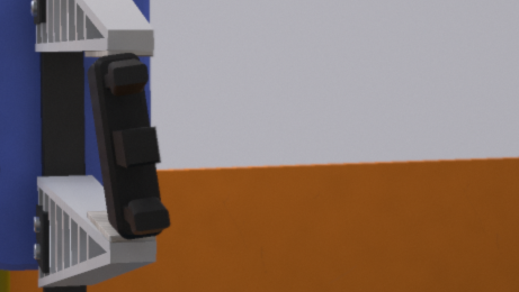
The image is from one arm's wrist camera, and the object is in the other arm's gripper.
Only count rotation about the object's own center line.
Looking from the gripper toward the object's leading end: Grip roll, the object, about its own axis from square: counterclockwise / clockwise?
Clockwise
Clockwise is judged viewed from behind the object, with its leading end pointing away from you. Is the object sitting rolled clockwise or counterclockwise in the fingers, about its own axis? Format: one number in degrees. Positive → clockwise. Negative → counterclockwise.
7
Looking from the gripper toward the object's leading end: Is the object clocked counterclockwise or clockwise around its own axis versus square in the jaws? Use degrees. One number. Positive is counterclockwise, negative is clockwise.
-7
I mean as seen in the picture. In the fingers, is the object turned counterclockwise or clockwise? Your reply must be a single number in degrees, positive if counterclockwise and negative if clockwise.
7
